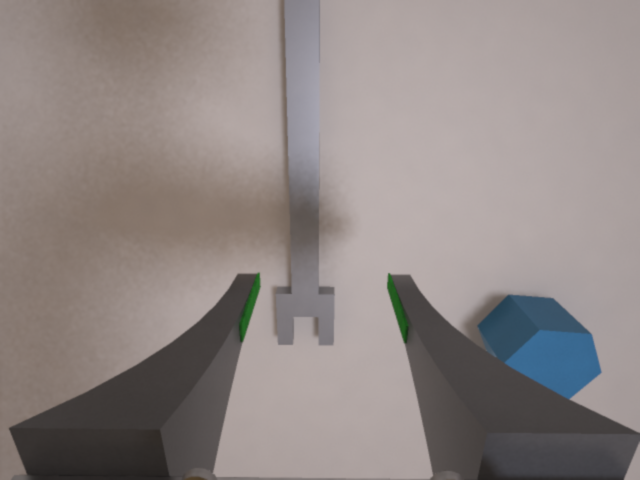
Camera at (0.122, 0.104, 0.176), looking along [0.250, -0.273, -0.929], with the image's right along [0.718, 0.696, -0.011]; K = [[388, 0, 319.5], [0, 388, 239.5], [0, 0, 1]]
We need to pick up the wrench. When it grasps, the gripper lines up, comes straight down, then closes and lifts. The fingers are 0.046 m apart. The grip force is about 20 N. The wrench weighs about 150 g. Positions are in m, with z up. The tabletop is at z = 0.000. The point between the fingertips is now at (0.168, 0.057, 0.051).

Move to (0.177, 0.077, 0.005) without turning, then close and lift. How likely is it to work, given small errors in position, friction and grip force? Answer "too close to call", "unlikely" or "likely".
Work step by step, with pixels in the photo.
Open fingertips: (319, 219) and (418, 219)
Their height above the table: 0.005 m
Way in: a finger hits the wrench at (317, 215).
Answer: unlikely

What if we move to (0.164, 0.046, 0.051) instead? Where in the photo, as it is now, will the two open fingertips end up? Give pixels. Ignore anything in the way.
(232, 290) and (357, 291)
